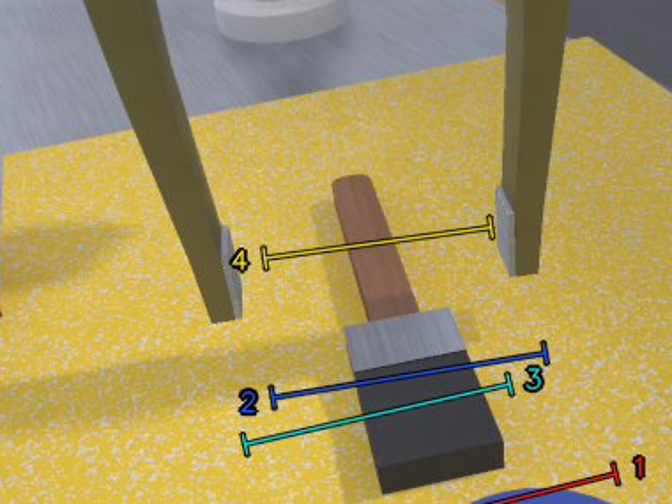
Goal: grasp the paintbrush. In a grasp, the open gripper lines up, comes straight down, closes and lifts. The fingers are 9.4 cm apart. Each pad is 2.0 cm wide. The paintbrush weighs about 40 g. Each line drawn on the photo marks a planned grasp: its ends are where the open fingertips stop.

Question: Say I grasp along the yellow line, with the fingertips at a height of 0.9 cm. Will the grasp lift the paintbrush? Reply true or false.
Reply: true
